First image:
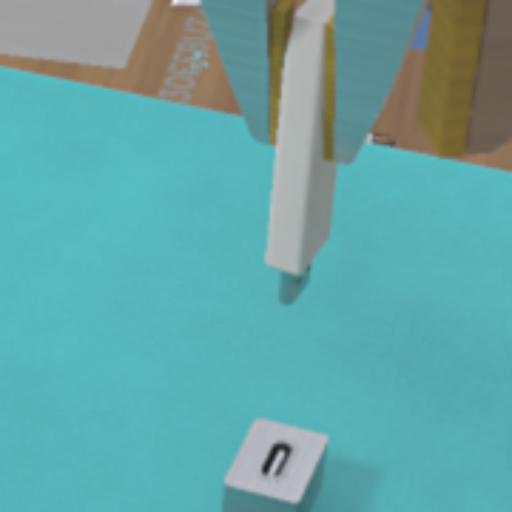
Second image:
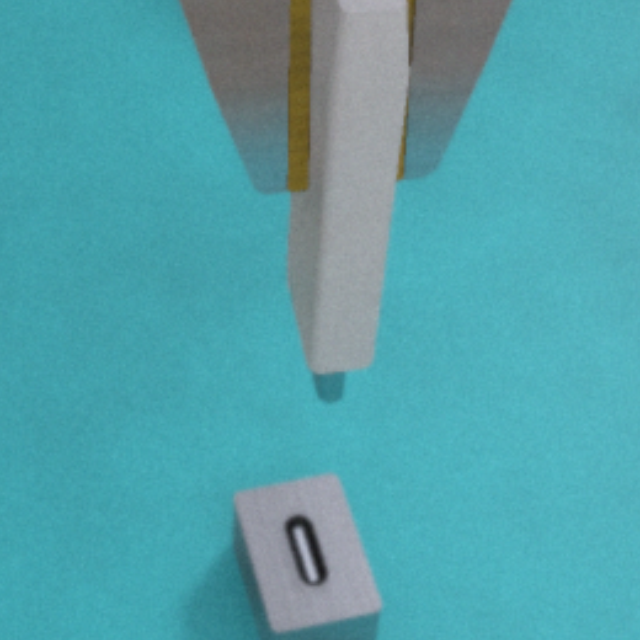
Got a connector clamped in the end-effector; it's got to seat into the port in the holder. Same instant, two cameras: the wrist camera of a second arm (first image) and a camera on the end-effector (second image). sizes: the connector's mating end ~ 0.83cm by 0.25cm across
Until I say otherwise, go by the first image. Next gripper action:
Twist the connector 5 degrees counterclockwise, as seen from its upper end. Then push it straight in.

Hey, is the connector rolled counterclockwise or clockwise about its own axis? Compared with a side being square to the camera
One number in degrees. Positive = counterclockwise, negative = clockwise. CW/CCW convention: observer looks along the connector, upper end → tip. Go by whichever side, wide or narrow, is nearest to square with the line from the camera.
-18

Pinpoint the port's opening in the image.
[276, 459]

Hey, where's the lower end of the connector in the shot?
[293, 291]

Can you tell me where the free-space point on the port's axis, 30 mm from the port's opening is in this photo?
[293, 300]

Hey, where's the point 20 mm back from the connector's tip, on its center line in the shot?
[305, 174]

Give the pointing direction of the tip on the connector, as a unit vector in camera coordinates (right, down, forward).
[0.00, 0.81, 0.59]

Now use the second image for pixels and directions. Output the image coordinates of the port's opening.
[306, 550]

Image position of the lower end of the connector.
[323, 369]

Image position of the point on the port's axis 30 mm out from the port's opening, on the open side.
[321, 379]

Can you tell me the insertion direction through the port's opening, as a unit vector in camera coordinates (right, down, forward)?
[-0.01, 0.64, 0.77]

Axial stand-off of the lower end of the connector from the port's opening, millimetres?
32 mm

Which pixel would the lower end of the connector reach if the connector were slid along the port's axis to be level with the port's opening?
[307, 550]

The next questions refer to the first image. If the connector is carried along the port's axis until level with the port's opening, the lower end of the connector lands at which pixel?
[276, 459]

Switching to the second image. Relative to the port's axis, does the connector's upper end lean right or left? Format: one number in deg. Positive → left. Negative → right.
0
